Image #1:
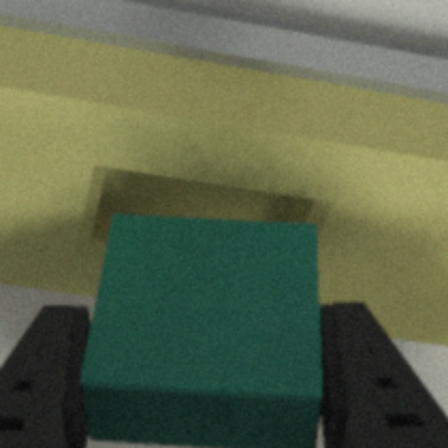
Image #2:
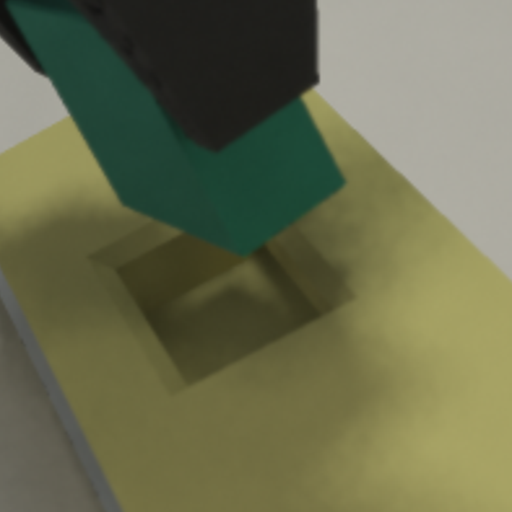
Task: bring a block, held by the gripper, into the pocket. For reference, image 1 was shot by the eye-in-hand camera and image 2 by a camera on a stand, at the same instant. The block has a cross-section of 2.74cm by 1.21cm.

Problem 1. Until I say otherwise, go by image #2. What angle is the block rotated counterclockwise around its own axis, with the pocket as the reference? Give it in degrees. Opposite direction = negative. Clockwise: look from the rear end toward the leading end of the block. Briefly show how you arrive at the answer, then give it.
Across its leading end, its midline runs from [180, 232] to [279, 163]
Matched to the pocket, that would run from [175, 229] to [284, 166]
So it's rolled about 13° counterclockwise
Answer: 13

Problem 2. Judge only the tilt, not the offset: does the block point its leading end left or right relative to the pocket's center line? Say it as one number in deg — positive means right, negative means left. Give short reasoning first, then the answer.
Leading end at [229, 197]
10 mm back along its center line: [183, 114]
If it were straight, that would be at [188, 115]
The difference has a component of 4.4 px left
At about 10.59 px/mm, that's 4.4 / 10.59 = 0.4 mm
Its rear end leans asin(0.4 / 10) = 2° that way, so its leading end points right
Answer: 2

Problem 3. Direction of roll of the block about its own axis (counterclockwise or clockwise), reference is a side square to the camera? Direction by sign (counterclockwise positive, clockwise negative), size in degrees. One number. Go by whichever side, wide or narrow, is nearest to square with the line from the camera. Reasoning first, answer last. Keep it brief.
Across its leading end, its midline runs from [180, 232] to [279, 163]
Square to the camera, that would run from [174, 227] to [285, 167]
So it's rolled about 18° counterclockwise
Answer: 18

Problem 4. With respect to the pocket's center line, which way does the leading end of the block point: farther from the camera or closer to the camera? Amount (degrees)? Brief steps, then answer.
If it were straight, the block would be seen about 63° from end-on
It's seen about 67° from end-on
Its rear end leans 67 - 63 = 4° farther from the camera, so its leading end points closer to the camera
Answer: Closer, 4 degrees

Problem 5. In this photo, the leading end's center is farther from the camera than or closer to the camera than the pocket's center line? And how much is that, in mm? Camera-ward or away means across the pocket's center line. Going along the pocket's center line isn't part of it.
Closer, 0.3 mm
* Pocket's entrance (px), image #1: [200, 230]
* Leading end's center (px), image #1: [214, 246]
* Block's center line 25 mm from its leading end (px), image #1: [200, 414]
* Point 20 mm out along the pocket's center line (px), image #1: [201, 347]
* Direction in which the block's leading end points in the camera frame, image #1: [0.07, -0.60, 0.80]
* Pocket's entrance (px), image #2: [211, 275]
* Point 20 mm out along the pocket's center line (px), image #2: [129, 113]
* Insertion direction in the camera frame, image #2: [0.48, 0.76, 0.43]
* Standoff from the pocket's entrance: 7.1 mm
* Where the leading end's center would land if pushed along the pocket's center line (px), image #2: [257, 254]
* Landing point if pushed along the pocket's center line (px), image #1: [213, 208]
